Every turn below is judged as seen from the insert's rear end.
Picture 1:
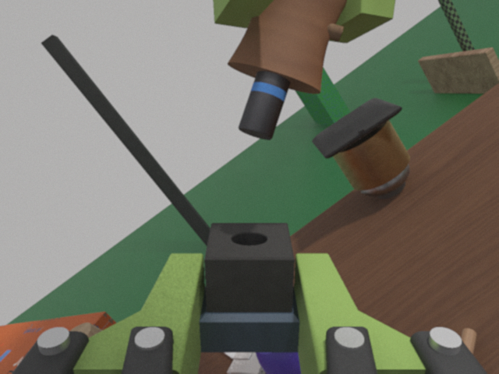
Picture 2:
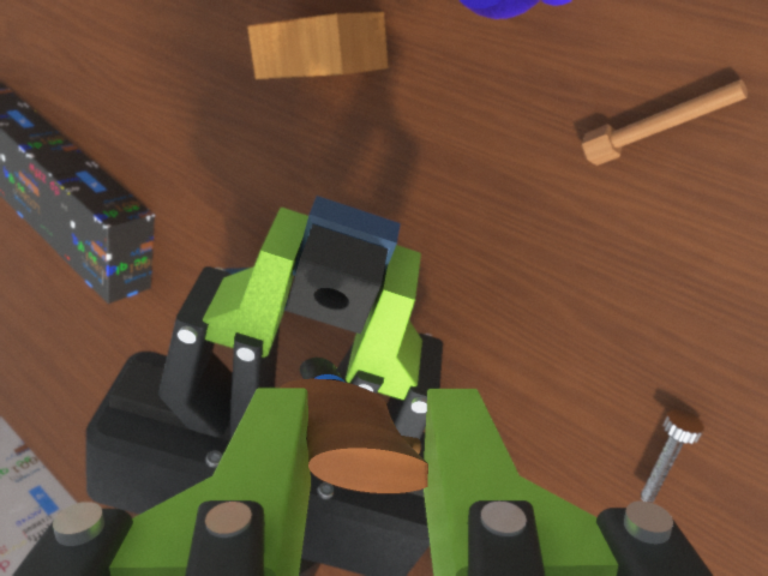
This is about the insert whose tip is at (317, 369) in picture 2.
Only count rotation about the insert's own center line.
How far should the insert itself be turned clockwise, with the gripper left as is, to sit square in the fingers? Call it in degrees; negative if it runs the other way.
-19
